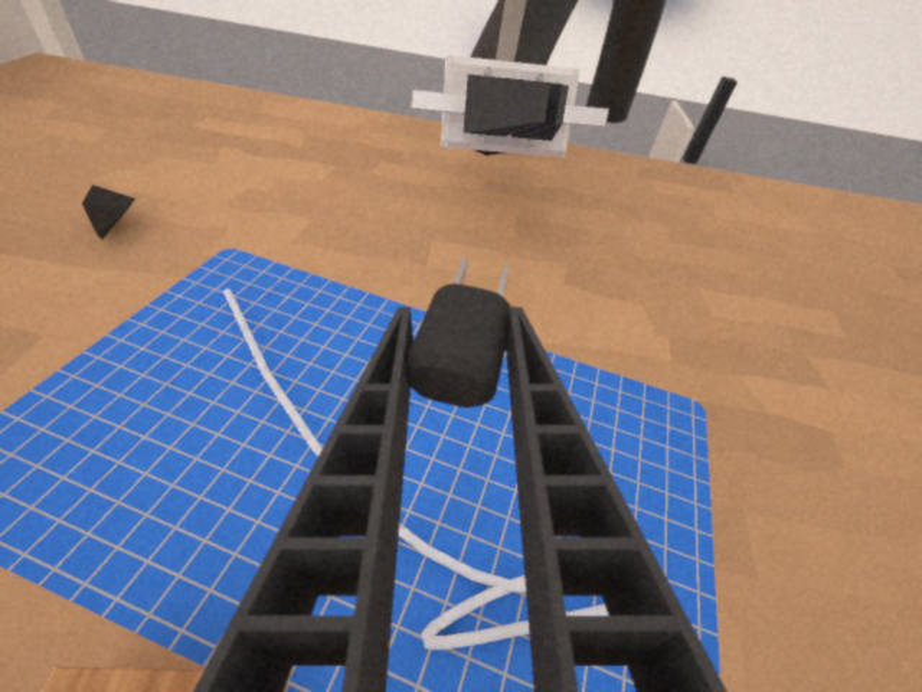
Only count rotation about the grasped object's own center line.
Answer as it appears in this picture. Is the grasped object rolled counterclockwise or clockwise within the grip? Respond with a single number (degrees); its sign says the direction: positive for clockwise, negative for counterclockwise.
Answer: 5.7
